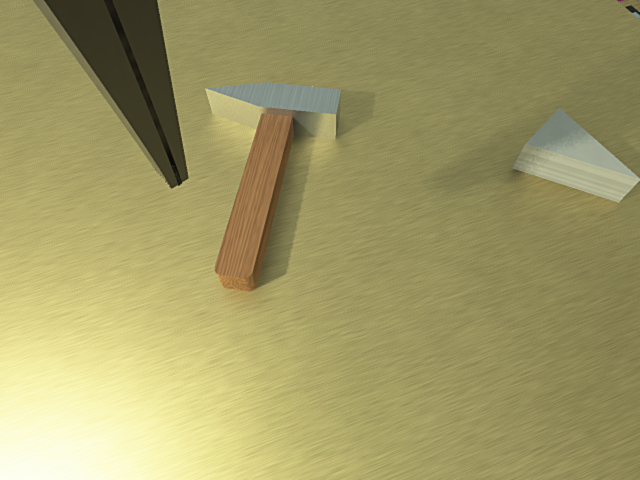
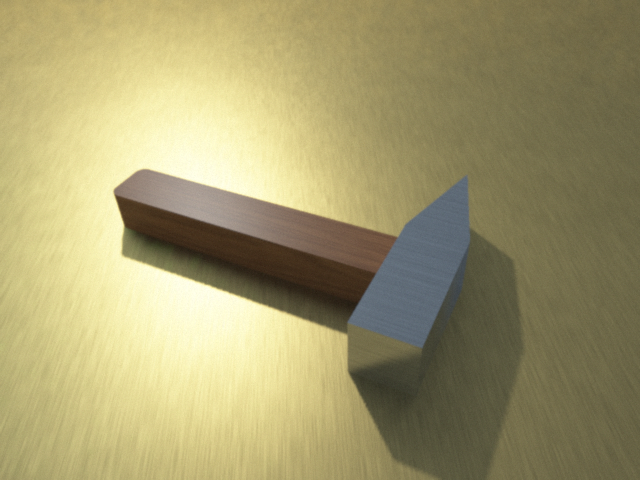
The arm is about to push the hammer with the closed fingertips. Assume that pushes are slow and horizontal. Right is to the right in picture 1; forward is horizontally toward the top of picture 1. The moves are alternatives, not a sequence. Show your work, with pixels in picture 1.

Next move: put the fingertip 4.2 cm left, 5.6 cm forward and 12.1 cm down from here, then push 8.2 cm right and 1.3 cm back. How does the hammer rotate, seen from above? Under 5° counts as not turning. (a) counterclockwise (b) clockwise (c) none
Center of mass: (283, 115)
Path: (176, 217) to (282, 231)
Looking along the push, its line passes 11.5 cm right of the center of mass.
Pushing on the right turns it counterclockwise.
Answer: a

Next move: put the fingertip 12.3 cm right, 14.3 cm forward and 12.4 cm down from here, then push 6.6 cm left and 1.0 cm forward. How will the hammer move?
Center of mass: (283, 115)
Path: (383, 133) to (306, 125)
Looking along the push, its line passes 0.4 cm left of the center of mass.
That leaves almost no lever to turn it.
Answer: It slides along with almost no turn.

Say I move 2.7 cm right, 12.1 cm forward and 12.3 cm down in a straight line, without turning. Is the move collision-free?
Path of the gripper's tip: (172, 176) to (271, 154)
Height above the table: 13.3 cm to 0.9 cm
After 15.7 cm, a finger hits the hammer at (271, 159).
Answer: No.

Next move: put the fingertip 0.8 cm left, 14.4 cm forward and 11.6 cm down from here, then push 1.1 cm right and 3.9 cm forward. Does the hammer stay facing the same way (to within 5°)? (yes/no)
Center of mass: (283, 115)
Path: (230, 128) to (247, 95)
Looking along the push, its line passes 3.8 cm left of the center of mass.
Pushing on the left turns it clockwise.
Answer: no

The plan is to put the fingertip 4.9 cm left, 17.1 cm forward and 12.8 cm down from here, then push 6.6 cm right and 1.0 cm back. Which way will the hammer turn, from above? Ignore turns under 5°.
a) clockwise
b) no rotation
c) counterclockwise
Center of mass: (283, 115)
Path: (190, 116) to (262, 123)
Looking along the push, its line passes 0.2 cm right of the center of mass.
The fingertip meets that side 74° from head-on, so it slides along it, and the force ends up left of the center of mass.
That turns it clockwise.
Answer: a
